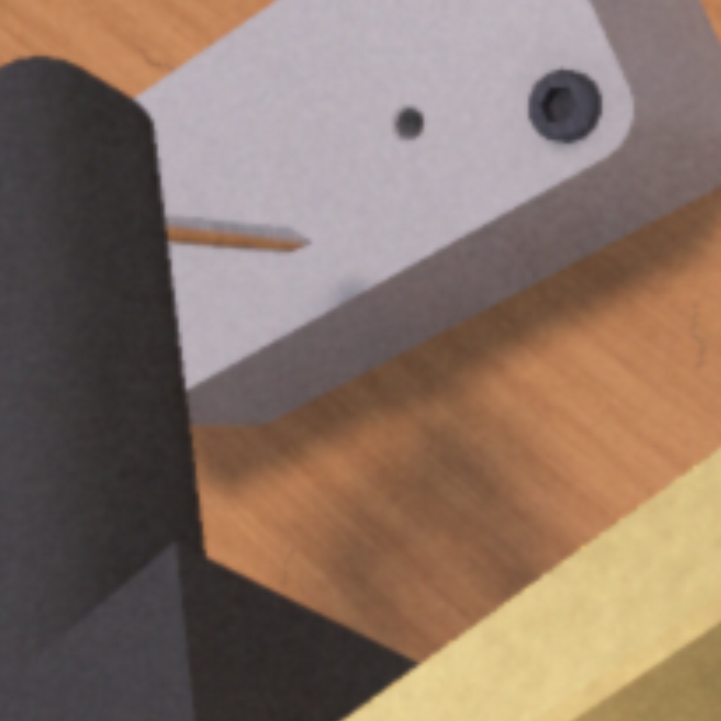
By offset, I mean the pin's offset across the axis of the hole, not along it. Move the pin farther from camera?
No
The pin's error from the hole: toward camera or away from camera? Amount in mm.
Away from camera, 2.0 mm.
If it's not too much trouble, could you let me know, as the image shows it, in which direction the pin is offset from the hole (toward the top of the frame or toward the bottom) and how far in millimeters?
Toward the bottom of the frame, 11.7 mm
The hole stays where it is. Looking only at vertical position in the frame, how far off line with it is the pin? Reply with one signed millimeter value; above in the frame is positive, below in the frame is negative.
-11.7 mm
